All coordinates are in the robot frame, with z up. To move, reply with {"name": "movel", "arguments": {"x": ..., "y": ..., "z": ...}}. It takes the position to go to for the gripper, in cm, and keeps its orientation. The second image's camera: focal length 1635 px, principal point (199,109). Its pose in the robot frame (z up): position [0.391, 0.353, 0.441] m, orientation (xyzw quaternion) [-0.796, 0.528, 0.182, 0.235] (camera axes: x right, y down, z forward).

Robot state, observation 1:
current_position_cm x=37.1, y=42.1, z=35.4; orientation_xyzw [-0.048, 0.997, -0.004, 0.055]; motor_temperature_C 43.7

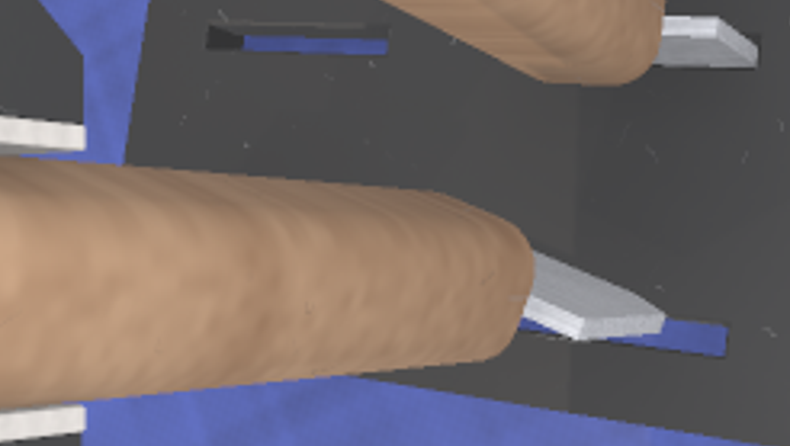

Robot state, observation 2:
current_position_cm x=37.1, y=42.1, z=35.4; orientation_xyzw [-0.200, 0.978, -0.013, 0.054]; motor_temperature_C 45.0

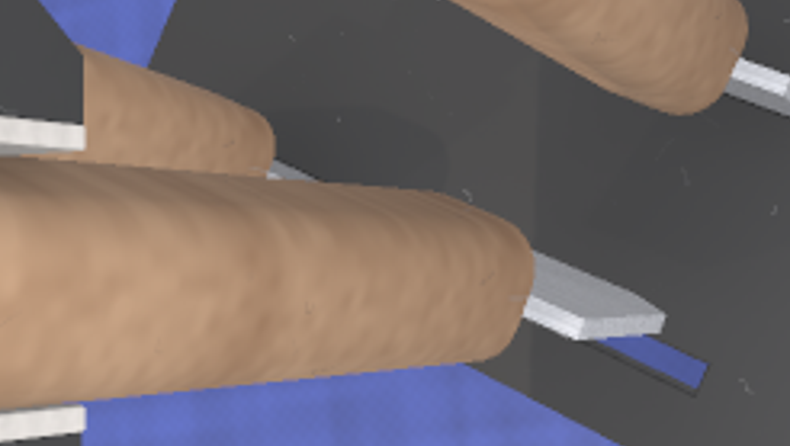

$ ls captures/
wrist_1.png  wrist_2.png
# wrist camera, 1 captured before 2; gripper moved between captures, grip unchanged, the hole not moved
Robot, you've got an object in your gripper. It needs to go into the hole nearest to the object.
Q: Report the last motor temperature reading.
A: 45.0 C
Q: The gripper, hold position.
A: {"name": "movel", "arguments": {"x": 37.1, "y": 42.1, "z": 35.4}}
